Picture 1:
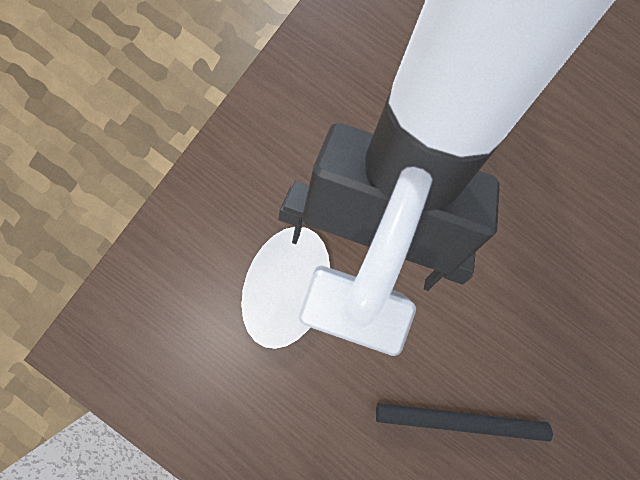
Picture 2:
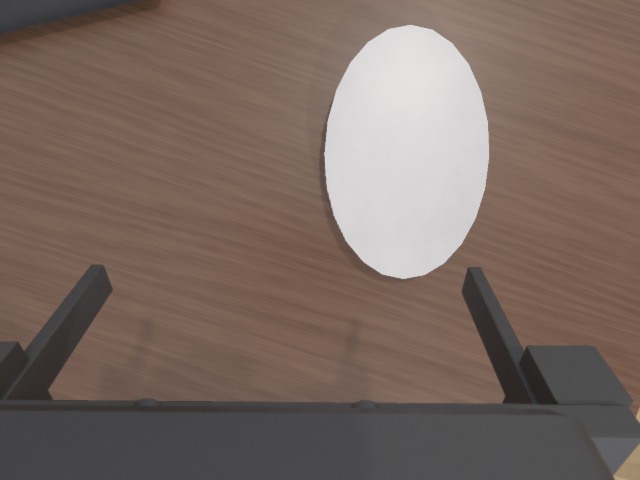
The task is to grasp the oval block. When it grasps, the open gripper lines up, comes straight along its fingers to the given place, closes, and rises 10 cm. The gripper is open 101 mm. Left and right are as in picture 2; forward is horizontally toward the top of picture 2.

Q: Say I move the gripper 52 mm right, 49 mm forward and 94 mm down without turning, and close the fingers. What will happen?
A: It's held firmly, and lifts cleanly.

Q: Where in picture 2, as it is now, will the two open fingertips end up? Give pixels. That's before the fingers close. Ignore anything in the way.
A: (305, 150) and (504, 151)

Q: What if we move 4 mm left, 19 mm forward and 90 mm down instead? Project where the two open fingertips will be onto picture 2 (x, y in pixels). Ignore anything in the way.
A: (193, 211) and (394, 212)

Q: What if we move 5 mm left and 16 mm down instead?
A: (119, 269) and (431, 271)

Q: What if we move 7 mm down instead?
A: (121, 273) and (455, 275)

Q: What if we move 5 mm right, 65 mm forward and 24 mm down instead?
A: (153, 73) and (457, 74)

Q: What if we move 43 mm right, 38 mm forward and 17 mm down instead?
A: (266, 150) and (582, 152)

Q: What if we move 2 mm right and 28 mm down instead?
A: (155, 264) and (442, 266)

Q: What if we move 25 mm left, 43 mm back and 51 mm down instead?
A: (116, 359) and (358, 361)
